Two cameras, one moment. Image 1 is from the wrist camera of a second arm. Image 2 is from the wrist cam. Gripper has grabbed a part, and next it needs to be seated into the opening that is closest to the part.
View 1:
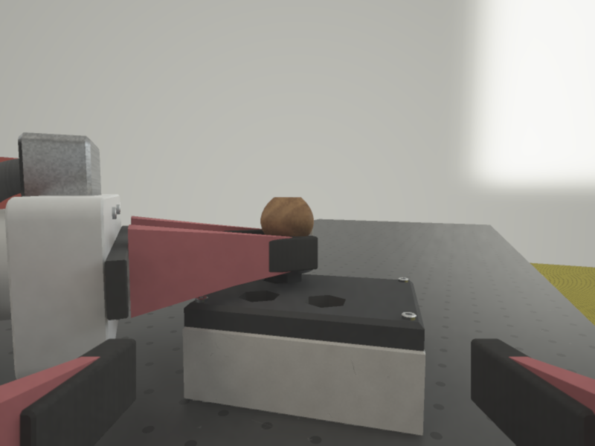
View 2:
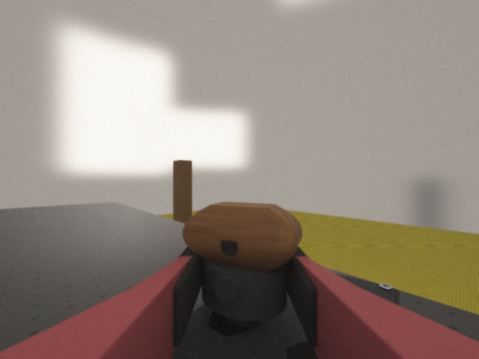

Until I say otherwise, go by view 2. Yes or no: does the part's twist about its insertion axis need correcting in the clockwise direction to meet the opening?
Yes
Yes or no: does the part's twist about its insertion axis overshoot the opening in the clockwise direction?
No
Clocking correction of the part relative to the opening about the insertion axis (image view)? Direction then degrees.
CW 14 deg
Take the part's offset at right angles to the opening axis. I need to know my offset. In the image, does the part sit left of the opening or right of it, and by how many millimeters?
Right of it, 5 mm
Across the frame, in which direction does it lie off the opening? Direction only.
right
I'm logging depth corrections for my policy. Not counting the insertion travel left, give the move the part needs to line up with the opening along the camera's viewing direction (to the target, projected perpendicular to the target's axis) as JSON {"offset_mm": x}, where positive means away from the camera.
{"offset_mm": -3}
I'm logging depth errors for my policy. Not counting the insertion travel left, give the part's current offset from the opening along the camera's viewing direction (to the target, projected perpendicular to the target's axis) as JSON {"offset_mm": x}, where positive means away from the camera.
{"offset_mm": 3}
